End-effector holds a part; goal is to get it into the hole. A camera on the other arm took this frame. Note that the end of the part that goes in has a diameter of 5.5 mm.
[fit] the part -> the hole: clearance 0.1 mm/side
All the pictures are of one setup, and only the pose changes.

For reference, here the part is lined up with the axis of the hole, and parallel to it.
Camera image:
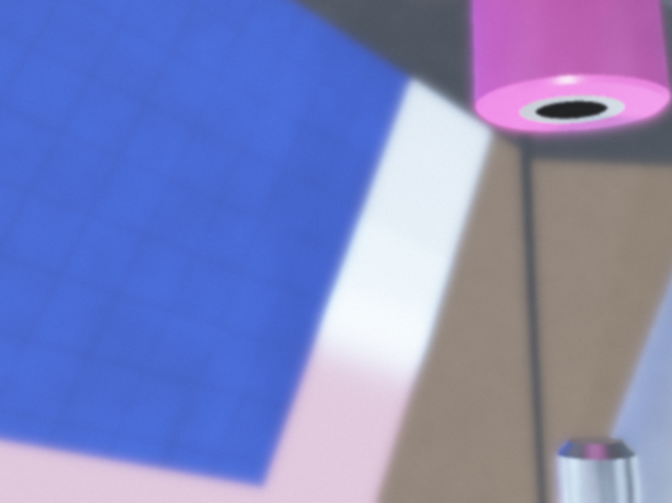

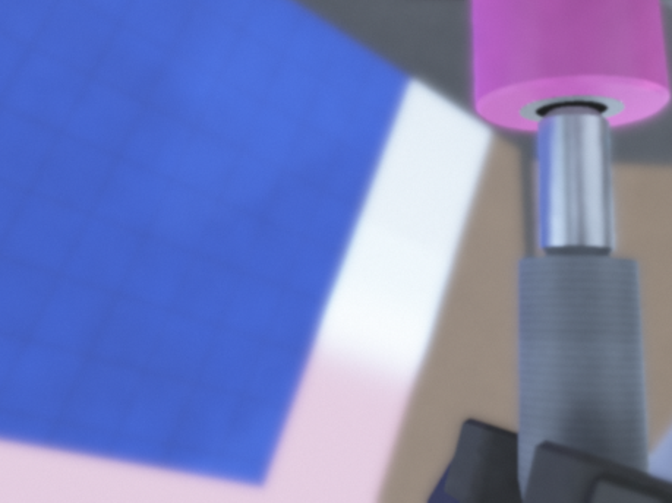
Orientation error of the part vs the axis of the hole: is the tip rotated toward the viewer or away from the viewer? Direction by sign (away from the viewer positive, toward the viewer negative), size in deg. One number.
1
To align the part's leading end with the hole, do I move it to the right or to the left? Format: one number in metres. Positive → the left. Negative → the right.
0.0001
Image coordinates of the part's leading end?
(573, 113)
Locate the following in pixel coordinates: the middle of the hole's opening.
(571, 109)
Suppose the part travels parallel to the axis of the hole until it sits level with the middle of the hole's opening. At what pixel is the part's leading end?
(572, 105)

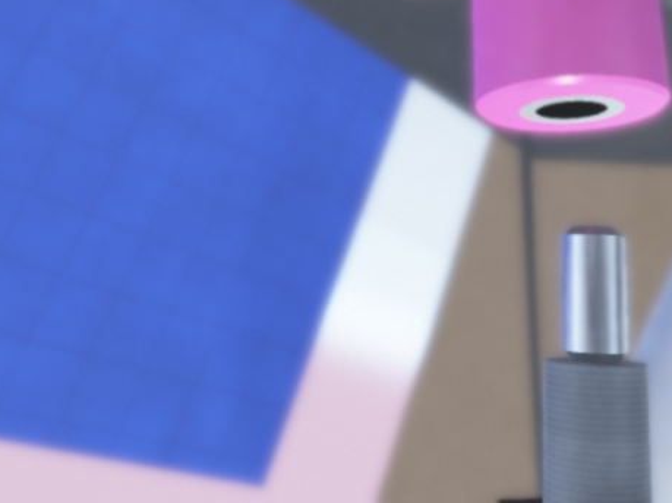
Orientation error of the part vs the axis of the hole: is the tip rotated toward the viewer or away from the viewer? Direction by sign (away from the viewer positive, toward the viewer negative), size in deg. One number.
-2
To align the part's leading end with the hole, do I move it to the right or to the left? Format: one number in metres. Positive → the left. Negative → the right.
0.0011
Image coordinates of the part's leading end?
(593, 227)
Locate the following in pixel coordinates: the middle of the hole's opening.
(571, 109)
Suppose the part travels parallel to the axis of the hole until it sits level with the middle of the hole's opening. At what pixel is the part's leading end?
(586, 138)

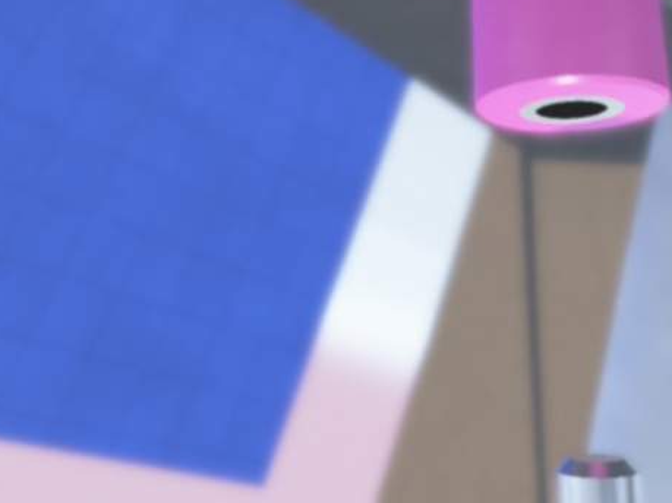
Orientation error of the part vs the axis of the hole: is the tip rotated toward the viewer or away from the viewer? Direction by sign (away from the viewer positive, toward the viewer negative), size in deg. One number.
0
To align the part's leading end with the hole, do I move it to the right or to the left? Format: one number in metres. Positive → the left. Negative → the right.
0.0000
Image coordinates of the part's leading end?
(596, 457)
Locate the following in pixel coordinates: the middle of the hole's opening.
(571, 109)
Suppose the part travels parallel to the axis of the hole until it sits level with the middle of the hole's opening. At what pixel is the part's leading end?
(571, 109)

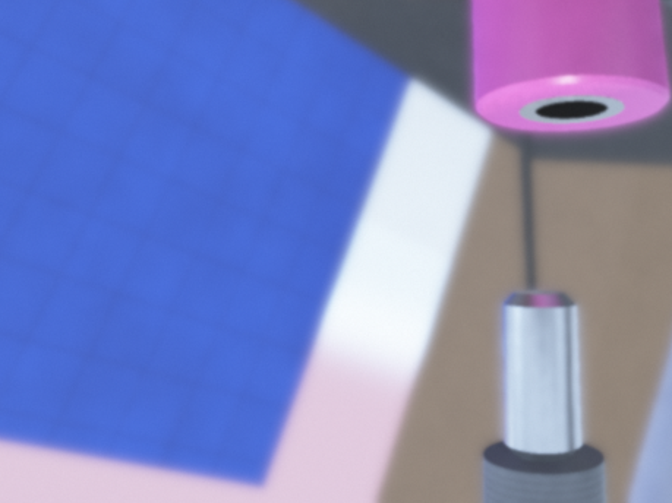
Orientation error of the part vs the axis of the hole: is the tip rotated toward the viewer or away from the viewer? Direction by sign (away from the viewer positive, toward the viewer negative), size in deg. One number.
-8
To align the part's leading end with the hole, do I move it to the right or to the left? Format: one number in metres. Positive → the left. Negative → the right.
-0.0033
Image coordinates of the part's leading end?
(539, 291)
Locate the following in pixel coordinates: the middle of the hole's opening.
(571, 109)
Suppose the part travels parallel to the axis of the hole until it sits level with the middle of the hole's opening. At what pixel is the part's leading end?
(529, 112)

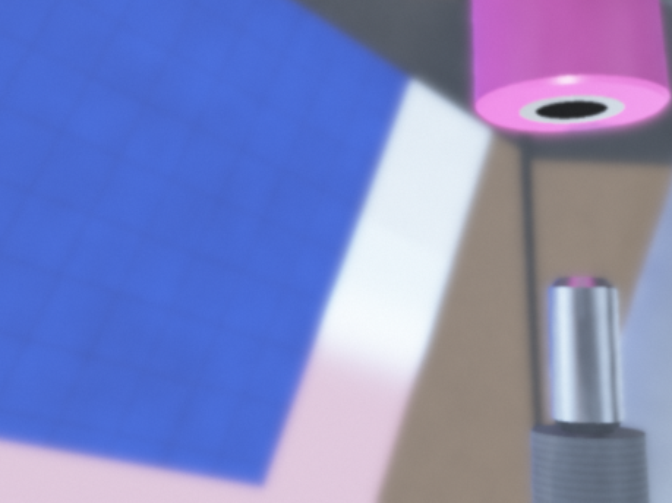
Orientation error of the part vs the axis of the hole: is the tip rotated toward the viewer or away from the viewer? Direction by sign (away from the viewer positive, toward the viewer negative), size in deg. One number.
0
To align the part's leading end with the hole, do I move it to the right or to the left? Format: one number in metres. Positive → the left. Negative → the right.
-0.0001
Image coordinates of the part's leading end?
(581, 277)
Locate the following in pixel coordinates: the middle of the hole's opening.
(571, 109)
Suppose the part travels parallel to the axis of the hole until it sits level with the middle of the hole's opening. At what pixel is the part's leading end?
(570, 125)

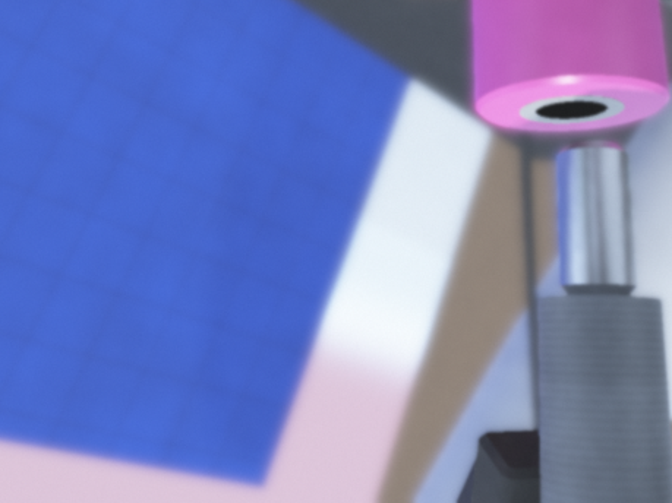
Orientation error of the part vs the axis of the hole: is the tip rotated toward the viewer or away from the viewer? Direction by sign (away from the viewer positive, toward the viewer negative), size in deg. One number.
2
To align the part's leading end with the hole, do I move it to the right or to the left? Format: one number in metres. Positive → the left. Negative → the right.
0.0013
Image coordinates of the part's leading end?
(591, 145)
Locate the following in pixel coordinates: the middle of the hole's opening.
(571, 109)
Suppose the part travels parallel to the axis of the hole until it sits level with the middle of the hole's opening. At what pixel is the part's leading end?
(588, 103)

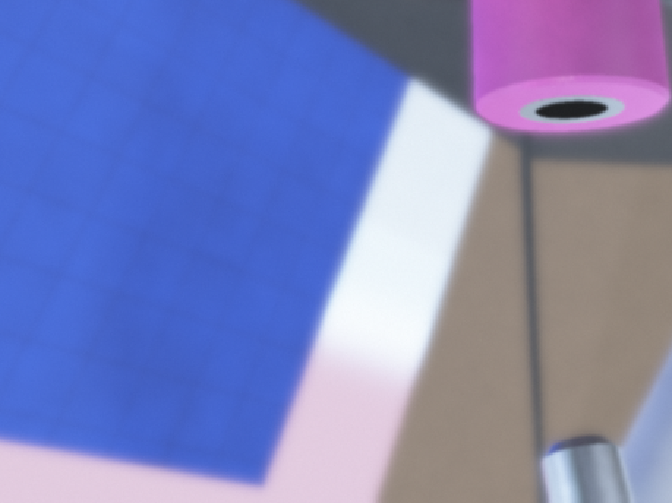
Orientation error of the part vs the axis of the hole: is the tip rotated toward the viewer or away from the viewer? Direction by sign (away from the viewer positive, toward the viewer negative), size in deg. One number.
19
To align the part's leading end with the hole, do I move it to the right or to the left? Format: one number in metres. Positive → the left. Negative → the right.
-0.0012
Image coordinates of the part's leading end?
(577, 442)
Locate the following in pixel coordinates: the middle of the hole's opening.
(571, 109)
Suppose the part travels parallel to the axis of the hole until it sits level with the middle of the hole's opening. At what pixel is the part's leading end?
(556, 109)
